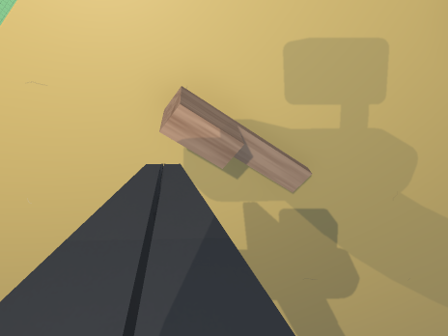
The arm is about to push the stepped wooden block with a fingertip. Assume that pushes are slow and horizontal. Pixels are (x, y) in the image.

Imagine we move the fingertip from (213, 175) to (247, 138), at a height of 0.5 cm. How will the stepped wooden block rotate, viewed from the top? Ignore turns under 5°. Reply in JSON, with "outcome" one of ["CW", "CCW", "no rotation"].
{"outcome": "CCW"}
